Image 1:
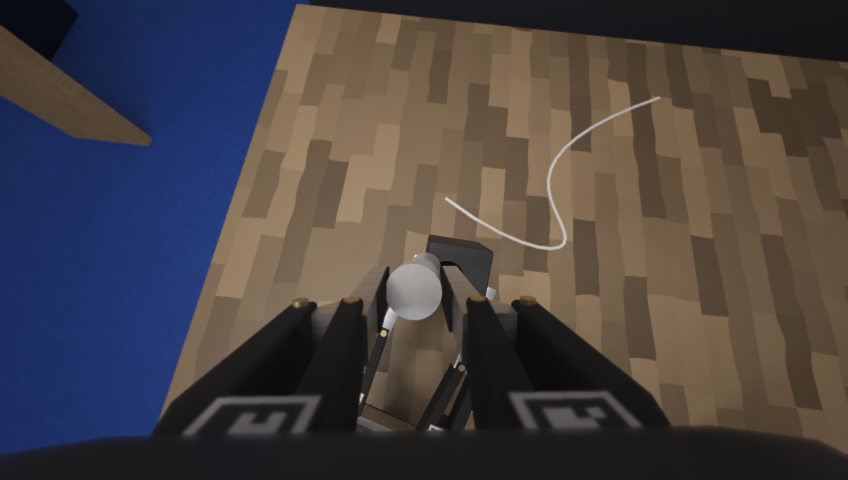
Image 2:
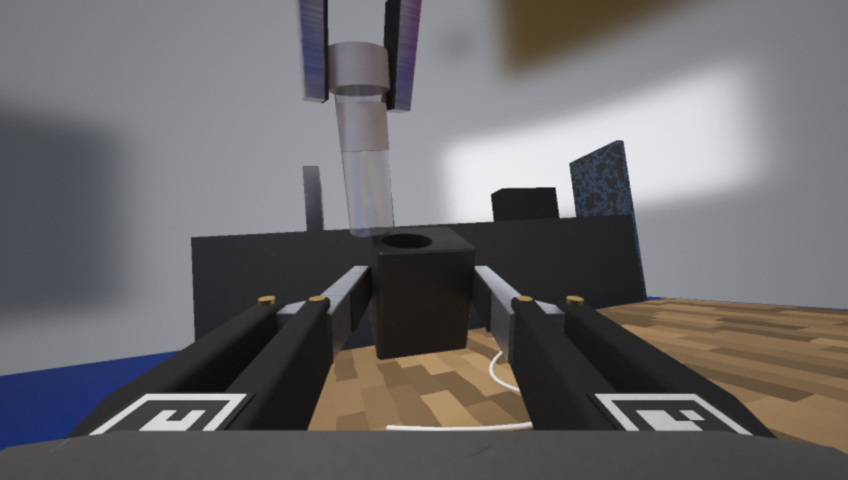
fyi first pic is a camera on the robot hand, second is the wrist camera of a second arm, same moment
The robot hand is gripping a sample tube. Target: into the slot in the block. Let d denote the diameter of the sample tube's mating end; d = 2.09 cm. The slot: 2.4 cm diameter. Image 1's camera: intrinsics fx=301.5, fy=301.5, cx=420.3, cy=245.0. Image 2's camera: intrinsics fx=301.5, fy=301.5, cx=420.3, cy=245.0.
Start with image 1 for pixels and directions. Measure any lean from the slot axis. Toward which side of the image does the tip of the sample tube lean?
Right
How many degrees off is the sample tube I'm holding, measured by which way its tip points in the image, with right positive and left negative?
4°
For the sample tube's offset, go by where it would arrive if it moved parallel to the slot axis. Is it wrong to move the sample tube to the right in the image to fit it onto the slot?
No
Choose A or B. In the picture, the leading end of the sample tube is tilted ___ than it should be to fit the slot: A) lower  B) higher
A
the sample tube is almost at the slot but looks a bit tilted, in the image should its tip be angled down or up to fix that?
its tip should be angled up.
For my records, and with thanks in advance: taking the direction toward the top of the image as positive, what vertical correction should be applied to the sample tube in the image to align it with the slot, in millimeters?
-7.8 mm
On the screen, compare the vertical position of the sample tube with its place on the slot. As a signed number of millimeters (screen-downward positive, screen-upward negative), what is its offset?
-7.8 mm
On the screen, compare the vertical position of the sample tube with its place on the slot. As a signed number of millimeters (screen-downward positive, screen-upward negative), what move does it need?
+7.8 mm
